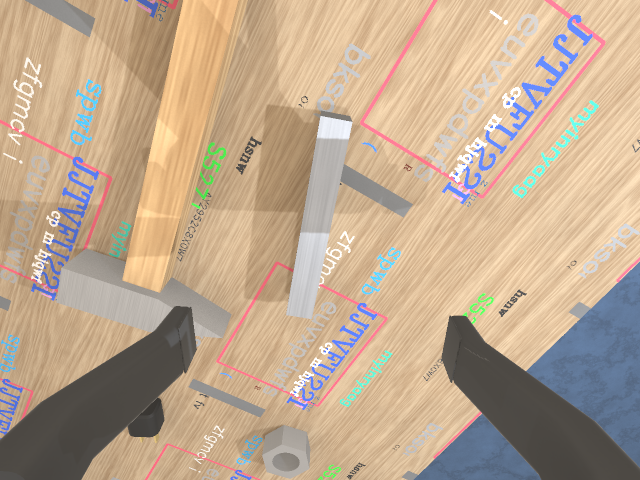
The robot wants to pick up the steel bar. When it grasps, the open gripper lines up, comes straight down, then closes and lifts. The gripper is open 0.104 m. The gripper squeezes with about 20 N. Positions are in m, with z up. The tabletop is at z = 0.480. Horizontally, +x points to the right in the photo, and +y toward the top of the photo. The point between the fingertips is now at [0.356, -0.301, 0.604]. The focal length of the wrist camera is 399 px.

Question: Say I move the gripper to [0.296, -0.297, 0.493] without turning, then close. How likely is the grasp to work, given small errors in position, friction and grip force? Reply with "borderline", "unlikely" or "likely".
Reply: unlikely

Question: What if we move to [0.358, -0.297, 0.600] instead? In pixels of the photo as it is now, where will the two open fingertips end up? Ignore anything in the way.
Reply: [199, 316] and [448, 324]

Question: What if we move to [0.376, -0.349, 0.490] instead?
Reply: [278, 287] and [422, 292]

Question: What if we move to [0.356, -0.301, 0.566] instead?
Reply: [217, 282] and [425, 289]

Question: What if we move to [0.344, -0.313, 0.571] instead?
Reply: [193, 308] and [400, 315]

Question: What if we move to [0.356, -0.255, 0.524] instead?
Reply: [227, 169] and [417, 175]

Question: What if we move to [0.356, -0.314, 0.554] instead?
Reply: [225, 293] and [417, 299]

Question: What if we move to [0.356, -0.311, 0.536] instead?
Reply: [232, 270] and [411, 276]
